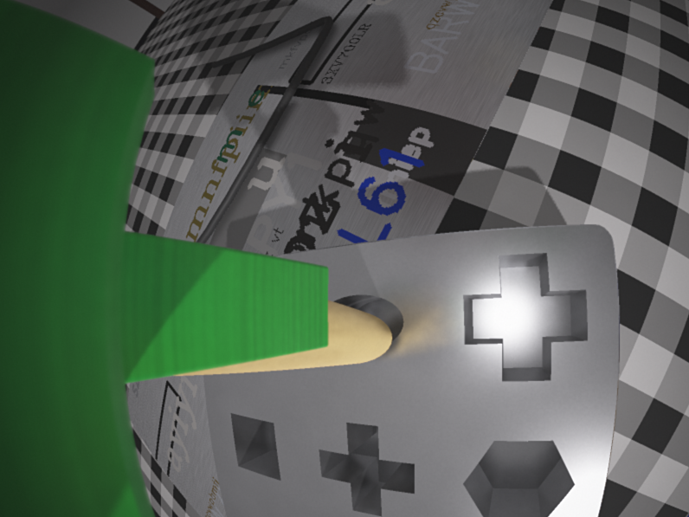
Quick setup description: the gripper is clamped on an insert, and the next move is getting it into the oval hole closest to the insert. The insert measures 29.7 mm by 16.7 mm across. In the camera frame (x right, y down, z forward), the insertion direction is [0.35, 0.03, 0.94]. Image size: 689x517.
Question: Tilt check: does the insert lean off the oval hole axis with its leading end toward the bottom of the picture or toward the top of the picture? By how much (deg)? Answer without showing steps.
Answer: down, 5 degrees

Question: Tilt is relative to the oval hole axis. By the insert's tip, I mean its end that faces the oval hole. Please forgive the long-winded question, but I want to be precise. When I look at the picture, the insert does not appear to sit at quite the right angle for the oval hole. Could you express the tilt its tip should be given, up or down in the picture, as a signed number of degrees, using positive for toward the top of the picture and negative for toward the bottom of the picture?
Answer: +5°

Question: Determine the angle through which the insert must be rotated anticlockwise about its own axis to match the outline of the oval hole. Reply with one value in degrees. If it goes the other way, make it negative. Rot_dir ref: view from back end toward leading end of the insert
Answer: +2

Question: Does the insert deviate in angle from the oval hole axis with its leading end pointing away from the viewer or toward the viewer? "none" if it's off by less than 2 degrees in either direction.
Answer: away

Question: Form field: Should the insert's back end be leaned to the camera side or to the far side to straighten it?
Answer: The back end should be leaned 6° to the far side.

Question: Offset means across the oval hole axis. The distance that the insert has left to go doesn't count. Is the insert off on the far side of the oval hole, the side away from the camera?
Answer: Yes

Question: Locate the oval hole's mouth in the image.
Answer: (358, 322)

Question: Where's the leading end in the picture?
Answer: (346, 336)

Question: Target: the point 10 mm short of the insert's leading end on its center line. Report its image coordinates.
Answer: (332, 335)

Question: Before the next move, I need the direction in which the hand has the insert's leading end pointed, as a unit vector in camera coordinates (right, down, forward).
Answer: [0.26, 0.13, 0.96]

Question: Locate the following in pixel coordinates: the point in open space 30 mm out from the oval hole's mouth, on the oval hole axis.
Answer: (302, 324)

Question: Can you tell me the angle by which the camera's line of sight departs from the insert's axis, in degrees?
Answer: 23 degrees

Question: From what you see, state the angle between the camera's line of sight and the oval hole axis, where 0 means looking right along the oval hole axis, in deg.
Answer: 26 degrees

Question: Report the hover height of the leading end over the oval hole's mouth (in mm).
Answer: 4.7 mm

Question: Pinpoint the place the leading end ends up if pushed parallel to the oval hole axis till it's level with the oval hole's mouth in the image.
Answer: (353, 336)

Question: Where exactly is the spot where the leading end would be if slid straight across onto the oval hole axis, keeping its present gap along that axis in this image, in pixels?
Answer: (351, 322)
